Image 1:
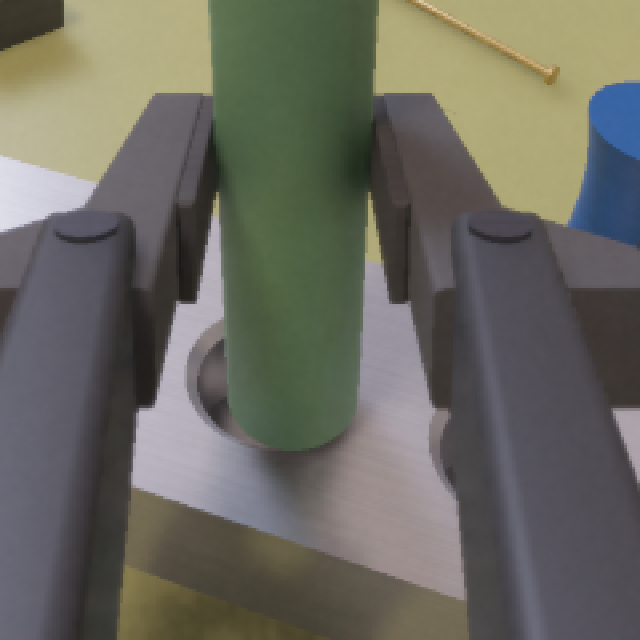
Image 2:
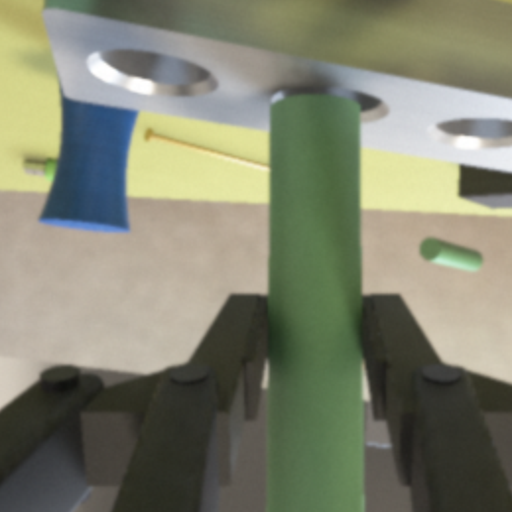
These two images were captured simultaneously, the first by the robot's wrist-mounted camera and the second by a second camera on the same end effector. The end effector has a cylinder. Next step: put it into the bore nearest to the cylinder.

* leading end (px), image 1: (293, 392)
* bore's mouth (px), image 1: (270, 374)
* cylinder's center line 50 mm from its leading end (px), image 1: (293, 66)
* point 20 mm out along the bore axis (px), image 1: (283, 263)
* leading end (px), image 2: (315, 109)
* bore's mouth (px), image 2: (330, 106)
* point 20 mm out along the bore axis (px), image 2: (321, 213)
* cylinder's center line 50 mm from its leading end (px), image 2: (315, 394)
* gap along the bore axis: 1.9 mm
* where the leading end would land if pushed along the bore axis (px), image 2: (315, 98)
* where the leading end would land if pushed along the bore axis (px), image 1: (292, 402)
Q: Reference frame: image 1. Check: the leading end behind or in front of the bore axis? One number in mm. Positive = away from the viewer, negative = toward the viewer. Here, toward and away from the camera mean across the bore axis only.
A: -3.7
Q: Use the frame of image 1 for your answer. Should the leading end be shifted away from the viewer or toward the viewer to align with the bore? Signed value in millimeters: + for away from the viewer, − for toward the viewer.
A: 3.7
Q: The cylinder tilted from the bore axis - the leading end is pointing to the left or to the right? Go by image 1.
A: right
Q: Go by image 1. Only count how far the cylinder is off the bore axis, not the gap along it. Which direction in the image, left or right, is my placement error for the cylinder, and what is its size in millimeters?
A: Right, 3.1 mm
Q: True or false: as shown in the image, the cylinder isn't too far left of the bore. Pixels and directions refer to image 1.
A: True
